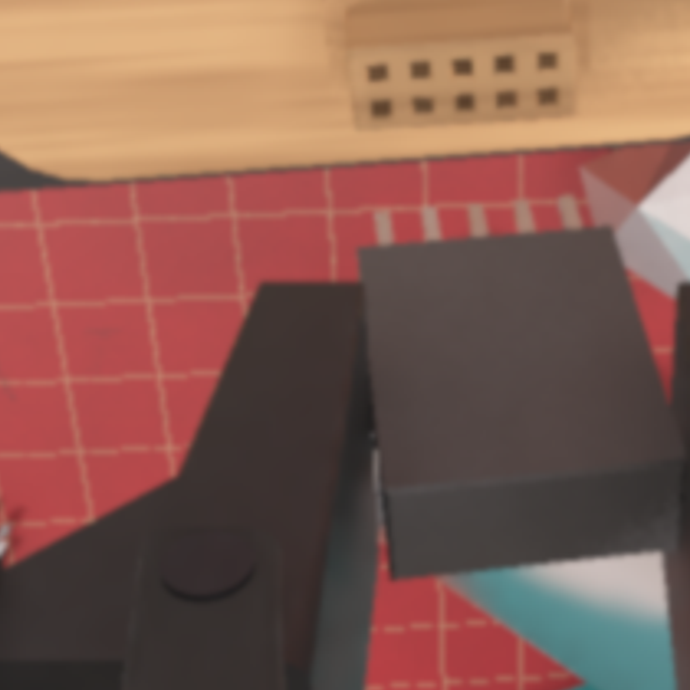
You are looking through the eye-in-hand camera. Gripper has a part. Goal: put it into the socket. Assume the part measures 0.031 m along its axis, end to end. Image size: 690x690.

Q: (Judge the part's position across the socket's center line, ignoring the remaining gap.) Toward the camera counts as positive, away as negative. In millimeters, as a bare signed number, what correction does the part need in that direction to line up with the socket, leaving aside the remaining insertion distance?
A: 2.0
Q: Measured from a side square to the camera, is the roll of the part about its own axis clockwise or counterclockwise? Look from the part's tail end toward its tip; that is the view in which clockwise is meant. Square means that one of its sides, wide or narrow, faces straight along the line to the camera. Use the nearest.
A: clockwise
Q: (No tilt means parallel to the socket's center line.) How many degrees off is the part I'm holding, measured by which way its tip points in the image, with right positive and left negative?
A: -4°
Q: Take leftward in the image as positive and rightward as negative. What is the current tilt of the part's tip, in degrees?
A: 4°
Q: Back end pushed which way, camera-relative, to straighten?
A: Away from the camera.
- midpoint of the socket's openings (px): (463, 86)
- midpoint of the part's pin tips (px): (475, 228)
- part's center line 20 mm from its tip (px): (511, 400)
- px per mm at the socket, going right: 12.0
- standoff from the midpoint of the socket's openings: 16.3 mm
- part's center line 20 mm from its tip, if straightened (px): (494, 414)
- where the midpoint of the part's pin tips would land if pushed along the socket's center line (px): (462, 106)
